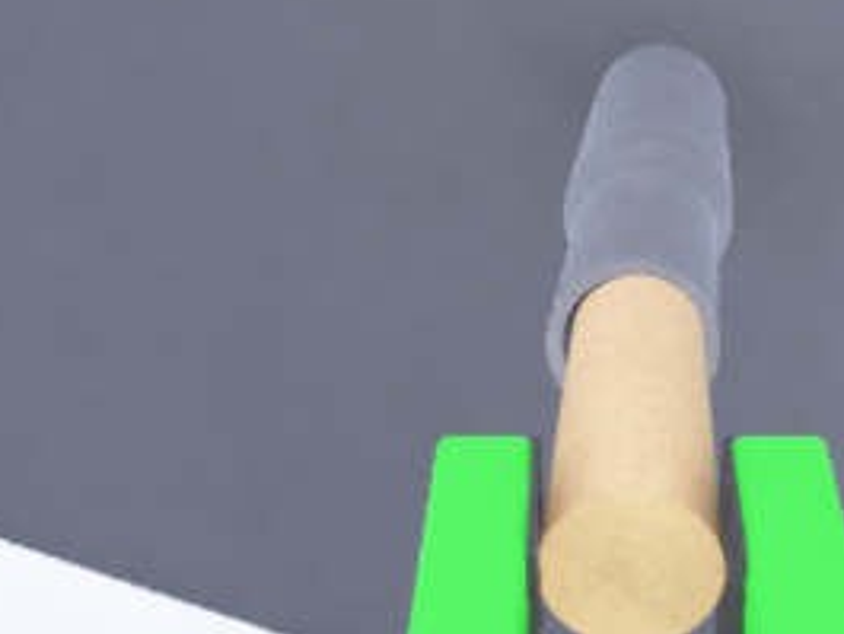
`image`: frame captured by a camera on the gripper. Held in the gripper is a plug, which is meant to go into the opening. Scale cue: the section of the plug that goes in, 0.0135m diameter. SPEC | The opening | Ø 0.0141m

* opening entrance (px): [632, 344]
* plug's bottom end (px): [637, 334]
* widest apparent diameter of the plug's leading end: 129 px
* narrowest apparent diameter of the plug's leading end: 114 px
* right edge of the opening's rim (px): [703, 352]
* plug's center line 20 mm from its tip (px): [634, 440]
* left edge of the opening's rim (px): [562, 336]
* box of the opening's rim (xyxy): [562, 276, 704, 410]
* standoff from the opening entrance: 2.9 mm
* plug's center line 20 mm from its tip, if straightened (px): [629, 409]
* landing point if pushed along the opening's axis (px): [638, 324]
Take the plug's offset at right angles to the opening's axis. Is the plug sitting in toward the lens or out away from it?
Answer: in
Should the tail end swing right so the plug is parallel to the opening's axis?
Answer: no
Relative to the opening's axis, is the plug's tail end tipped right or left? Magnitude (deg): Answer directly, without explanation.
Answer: 2.1 degrees right
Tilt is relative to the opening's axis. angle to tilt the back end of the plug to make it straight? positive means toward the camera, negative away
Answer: +8.4°
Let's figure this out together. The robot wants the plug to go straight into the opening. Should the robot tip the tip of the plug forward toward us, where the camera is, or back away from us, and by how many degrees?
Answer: Back away from us, 8.4 degrees.
